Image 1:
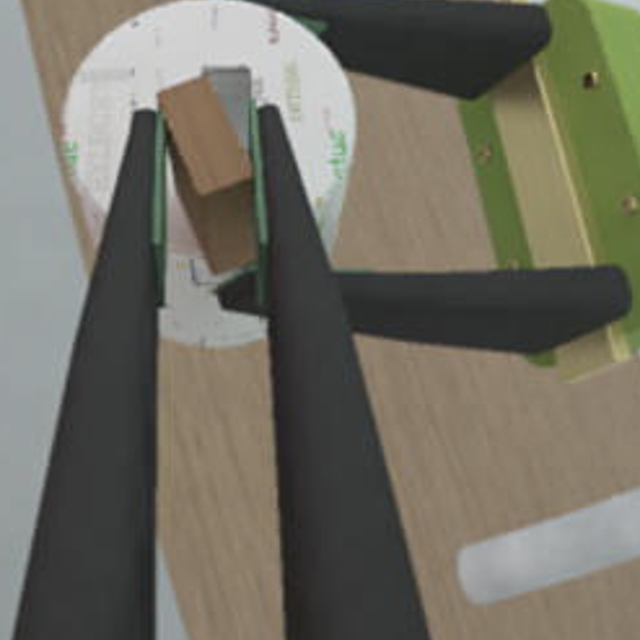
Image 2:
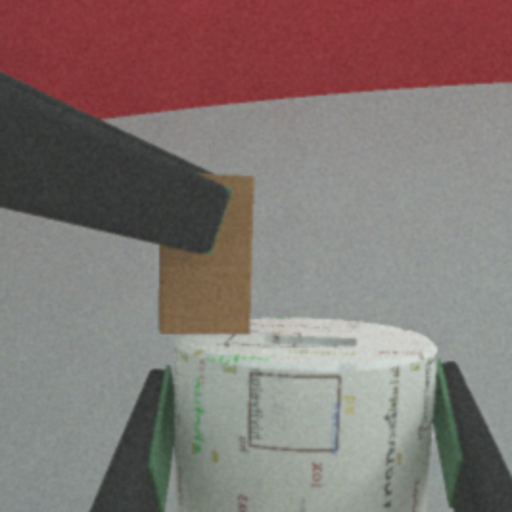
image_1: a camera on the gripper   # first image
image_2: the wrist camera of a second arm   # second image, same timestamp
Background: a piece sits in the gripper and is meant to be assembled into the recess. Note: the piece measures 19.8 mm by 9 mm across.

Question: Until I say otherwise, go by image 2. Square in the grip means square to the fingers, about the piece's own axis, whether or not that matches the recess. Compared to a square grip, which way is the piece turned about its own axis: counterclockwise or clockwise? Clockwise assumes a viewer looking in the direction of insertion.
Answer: Counterclockwise
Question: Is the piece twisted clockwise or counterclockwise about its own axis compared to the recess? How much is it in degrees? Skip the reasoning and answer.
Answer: Counterclockwise, 20 deg
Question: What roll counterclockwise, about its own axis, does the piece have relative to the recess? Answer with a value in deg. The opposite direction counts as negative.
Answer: +20
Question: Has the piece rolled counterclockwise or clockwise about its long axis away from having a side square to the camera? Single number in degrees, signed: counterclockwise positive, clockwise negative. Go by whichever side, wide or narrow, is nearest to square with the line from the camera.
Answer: +8
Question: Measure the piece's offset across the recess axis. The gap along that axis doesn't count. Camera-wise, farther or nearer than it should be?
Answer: Farther
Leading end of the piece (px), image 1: (215, 222)
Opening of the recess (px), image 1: (227, 111)
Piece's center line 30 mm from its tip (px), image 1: (205, 146)
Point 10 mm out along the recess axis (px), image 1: (226, 84)
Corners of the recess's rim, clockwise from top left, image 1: (200, 67), (251, 64), (256, 157), (203, 160)
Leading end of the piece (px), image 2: (203, 331)
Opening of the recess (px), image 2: (308, 340)
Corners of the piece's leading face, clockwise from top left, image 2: (157, 328), (243, 328), (251, 334), (160, 334)
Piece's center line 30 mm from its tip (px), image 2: (206, 196)
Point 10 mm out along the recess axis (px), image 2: (309, 294)
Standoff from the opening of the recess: 0.4 mm
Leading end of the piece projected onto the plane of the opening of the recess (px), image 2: (203, 333)
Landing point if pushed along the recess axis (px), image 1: (215, 223)
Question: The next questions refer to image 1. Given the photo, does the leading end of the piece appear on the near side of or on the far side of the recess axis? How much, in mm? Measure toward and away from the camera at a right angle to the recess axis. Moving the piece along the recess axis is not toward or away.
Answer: Near side, 23.5 mm
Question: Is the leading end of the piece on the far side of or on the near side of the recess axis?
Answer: Near side
